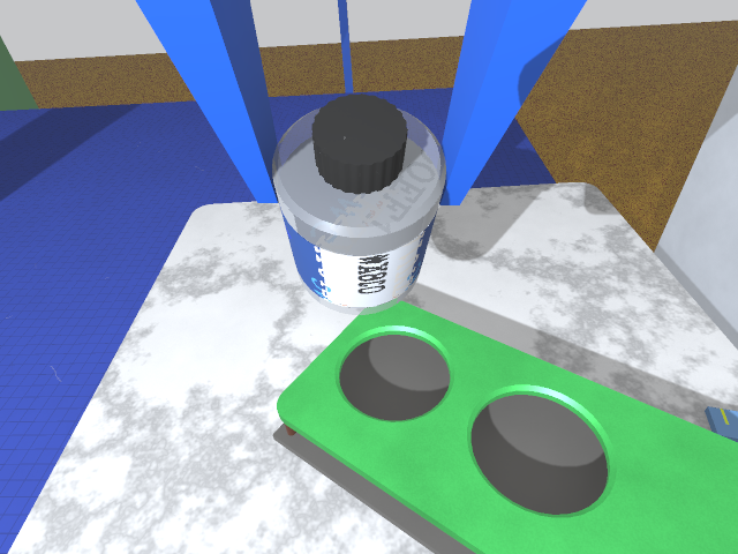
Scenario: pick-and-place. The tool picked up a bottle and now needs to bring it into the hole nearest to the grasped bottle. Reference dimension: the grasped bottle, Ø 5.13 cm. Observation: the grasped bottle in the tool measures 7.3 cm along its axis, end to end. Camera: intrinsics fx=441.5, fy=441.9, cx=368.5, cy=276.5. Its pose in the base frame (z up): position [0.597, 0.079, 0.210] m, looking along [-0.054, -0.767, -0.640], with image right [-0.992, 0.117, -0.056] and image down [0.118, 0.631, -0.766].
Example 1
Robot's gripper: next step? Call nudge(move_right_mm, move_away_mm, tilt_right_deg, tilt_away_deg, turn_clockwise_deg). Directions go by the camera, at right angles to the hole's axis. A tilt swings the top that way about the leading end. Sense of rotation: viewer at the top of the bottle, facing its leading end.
nudge(13.1, -1.7, -4, 24, 0)

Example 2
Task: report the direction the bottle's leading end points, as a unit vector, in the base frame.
[0.03, -0.41, -0.91]

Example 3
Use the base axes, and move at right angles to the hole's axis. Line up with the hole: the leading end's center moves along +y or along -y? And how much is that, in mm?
2.9 mm +y

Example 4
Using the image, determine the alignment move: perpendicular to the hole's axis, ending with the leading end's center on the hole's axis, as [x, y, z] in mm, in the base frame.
[-12.9, 2.9, 0.0]

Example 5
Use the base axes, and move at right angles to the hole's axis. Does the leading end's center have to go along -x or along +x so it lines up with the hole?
-x
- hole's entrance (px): (394, 368)
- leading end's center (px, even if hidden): (358, 259)
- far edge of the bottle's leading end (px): (358, 211)
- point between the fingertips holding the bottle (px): (359, 188)
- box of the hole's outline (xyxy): [338, 328, 450, 418]
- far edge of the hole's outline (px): (390, 328)
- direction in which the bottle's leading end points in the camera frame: [-0.02, 0.44, 0.90]
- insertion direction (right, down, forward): [0.06, 0.77, 0.64]
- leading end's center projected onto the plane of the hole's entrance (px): (368, 367)
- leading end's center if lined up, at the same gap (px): (390, 259)
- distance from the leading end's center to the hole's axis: 13.2 mm
